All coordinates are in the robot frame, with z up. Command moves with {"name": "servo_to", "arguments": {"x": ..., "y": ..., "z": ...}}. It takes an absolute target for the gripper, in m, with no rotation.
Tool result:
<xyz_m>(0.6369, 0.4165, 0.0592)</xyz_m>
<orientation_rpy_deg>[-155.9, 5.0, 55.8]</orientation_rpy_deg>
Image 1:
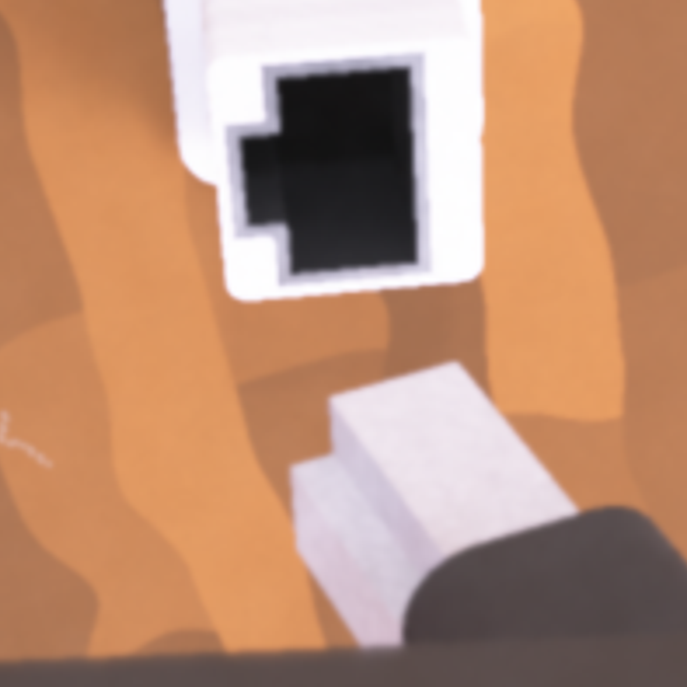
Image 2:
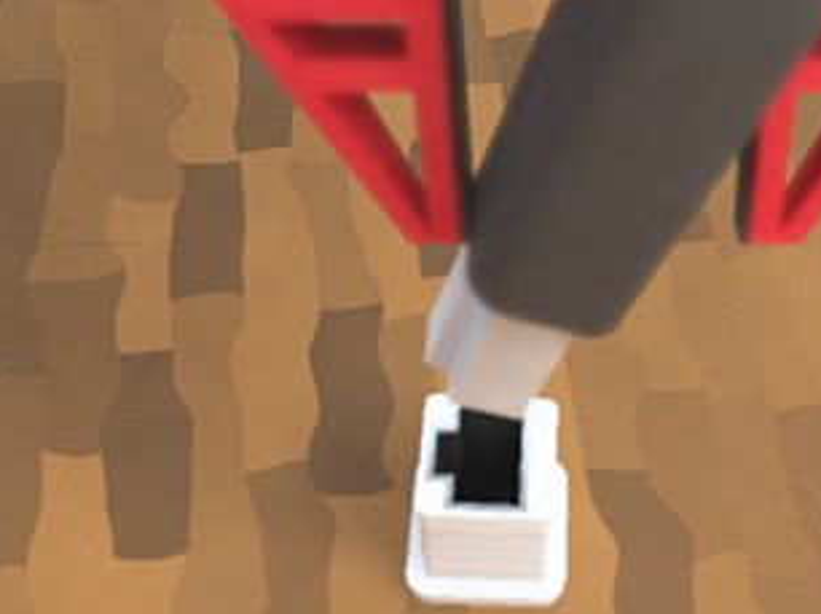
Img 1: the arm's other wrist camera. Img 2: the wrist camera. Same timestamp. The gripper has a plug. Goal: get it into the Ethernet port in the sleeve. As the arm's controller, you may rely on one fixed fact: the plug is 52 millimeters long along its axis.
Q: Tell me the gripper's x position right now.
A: 0.6369 m
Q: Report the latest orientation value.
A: [-155.9, 5.0, 55.8]
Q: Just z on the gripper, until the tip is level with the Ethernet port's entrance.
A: {"name": "servo_to", "arguments": {"x": 0.6369, "y": 0.4165, "z": 0.0363}}
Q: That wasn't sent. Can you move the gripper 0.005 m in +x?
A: {"name": "servo_to", "arguments": {"x": 0.6419, "y": 0.4165, "z": 0.0592}}
